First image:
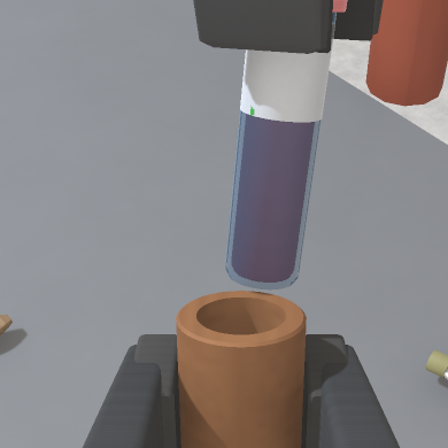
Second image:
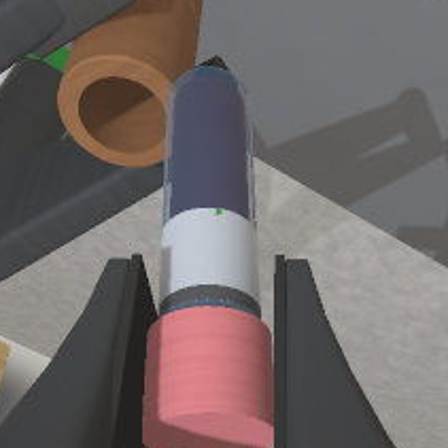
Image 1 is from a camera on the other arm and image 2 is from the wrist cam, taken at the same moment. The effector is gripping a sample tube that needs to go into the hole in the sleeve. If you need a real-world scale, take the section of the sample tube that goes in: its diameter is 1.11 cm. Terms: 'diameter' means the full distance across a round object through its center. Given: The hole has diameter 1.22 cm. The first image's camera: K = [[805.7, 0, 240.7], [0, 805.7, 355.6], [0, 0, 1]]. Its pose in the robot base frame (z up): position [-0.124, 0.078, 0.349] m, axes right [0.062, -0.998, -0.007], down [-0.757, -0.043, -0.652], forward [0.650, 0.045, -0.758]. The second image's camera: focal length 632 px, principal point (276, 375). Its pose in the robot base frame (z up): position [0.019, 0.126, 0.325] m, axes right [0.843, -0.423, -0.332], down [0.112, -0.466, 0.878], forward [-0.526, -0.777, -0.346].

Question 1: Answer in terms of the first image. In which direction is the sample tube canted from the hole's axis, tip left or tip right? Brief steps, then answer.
Tip at (261, 276)
30 mm back along its center line: (286, 65)
If it were straight, that would be at (264, 64)
The difference has a component of 22.8 px right
At about 7.59 px/mm, that's 22.8 / 7.59 = 3.0 mm
Its tail end leans asin(3.0 / 30) = 6° that way, so its tip points left
So: Left
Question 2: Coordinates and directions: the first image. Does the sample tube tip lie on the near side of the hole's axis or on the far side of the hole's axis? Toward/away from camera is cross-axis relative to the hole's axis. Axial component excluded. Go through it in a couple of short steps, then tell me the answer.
The first image: tip at (261, 276), hole at (241, 315)
The second image: tip at (209, 99), hole at (123, 117)
Let g be the gap along the axis, d the offset away from the first image's camera, and s the offset to the right in the first image
s ≈ 2.8 mm
In the first image it looks 5.7 mm out along the axis: 0.91 g + 0.42 d - 0.01 s = 5.7
In the second image it looks -5.5 mm out along the axis: 0.61 g - 0.59 d + 0.52 s = -5.5
Solving: g = 0.6 mm, d = 12.4 mm
So: Far side
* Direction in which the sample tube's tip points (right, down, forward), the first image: [-0.10, 0.88, 0.46]
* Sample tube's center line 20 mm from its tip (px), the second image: (209, 215)
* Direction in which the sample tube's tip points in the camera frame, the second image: [-0.05, -0.89, 0.45]
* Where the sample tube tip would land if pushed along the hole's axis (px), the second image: (209, 96)
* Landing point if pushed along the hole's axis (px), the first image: (261, 280)
